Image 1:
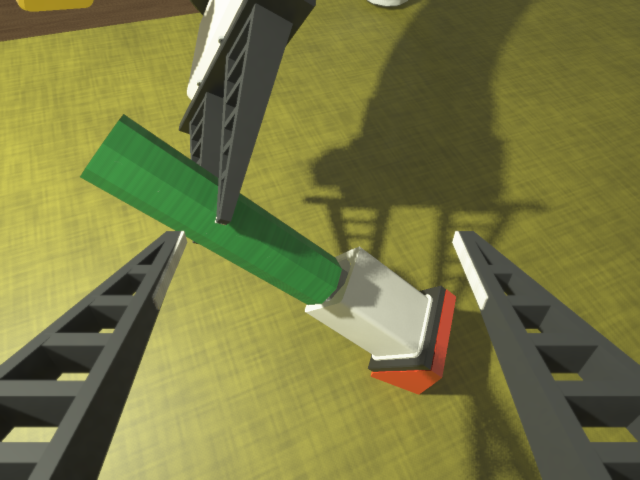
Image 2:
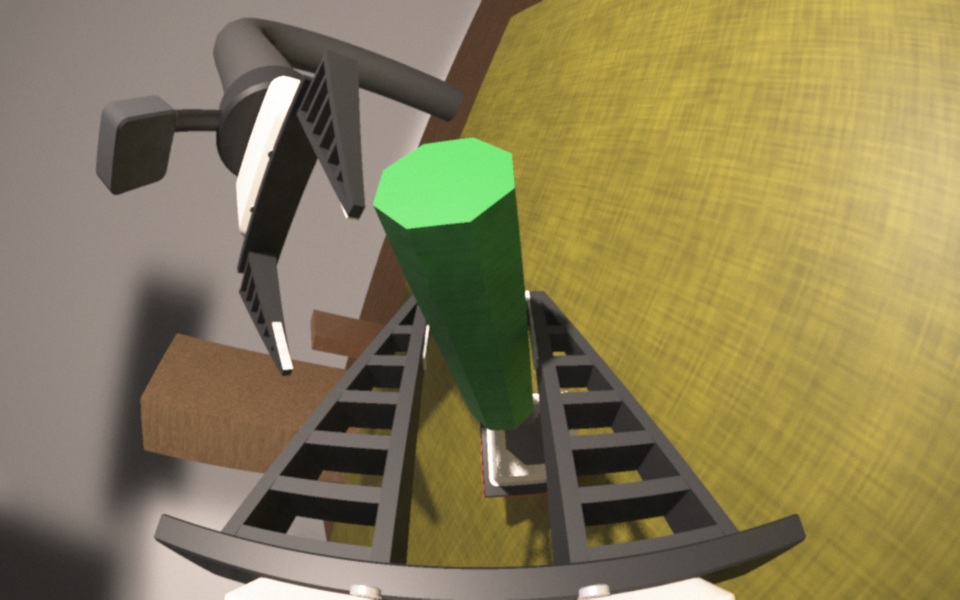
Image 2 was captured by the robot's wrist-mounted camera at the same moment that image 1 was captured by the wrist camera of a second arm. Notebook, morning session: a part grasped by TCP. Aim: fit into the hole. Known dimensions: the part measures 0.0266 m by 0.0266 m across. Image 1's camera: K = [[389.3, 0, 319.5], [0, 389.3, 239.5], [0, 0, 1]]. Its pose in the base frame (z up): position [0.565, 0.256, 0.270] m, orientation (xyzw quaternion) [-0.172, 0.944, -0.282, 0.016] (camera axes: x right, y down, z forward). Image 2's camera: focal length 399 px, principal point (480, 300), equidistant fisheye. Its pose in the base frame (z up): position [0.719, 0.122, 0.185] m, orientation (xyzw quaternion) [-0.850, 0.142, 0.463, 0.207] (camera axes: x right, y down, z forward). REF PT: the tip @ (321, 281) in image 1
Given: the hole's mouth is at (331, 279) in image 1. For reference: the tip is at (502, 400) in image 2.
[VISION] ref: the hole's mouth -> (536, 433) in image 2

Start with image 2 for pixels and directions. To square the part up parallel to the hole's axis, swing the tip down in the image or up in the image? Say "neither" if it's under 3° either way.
Up
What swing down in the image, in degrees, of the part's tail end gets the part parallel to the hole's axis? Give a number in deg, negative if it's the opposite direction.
6
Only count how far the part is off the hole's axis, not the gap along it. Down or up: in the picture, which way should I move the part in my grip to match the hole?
down
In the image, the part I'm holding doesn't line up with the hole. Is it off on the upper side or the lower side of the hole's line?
upper
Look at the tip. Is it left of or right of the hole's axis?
Left
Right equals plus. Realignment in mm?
16.2 mm
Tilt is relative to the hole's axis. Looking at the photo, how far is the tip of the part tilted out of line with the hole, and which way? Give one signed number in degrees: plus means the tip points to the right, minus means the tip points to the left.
8°
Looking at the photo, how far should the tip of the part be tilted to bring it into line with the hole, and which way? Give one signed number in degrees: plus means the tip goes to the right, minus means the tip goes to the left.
-8°
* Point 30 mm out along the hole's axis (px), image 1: (291, 252)
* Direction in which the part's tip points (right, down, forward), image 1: [0.71, 0.49, 0.50]
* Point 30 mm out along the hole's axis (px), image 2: (547, 420)
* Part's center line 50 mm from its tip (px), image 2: (487, 345)
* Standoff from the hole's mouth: 13.5 mm
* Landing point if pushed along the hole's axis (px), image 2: (500, 407)
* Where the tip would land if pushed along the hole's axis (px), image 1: (341, 294)
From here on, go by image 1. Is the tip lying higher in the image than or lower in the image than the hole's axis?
Lower
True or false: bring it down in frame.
False
